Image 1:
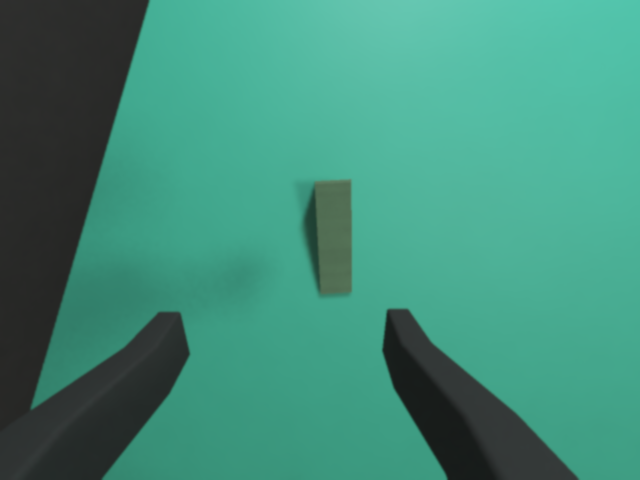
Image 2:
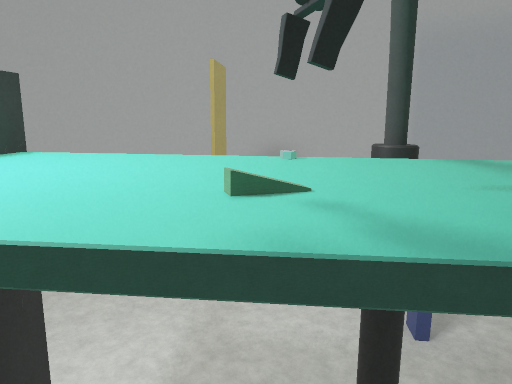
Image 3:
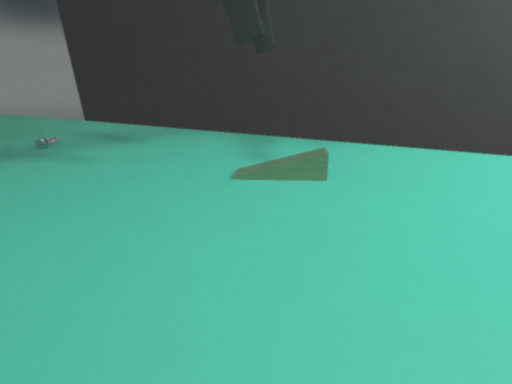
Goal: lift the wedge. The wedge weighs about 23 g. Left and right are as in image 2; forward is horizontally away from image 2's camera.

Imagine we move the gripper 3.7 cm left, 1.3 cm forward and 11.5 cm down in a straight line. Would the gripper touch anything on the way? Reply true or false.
true
